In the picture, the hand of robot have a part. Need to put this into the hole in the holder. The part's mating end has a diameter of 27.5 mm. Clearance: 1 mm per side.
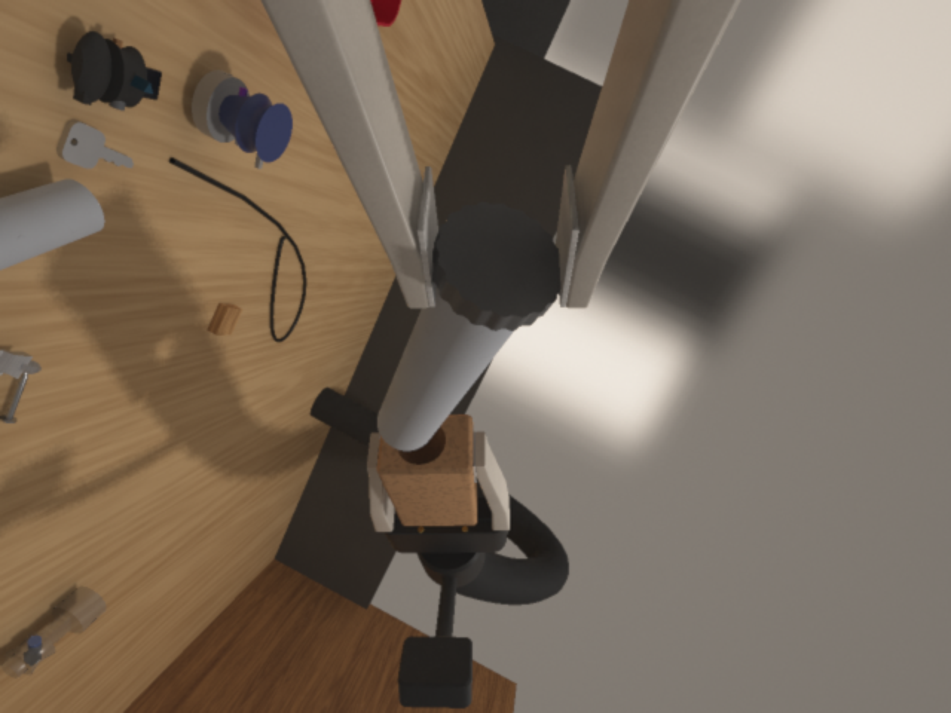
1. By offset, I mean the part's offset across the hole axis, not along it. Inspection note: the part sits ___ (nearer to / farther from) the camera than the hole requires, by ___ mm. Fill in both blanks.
Nearer to, 16 mm

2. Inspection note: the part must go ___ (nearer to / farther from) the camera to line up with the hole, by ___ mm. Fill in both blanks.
Farther from, 16 mm

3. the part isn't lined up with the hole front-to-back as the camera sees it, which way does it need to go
back, away from the camera

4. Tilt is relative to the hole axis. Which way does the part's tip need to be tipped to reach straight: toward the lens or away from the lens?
Toward the lens, by 14.8°.

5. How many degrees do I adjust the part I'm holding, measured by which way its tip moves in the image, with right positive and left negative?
15.0°

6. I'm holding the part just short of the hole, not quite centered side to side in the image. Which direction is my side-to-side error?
Leftward.
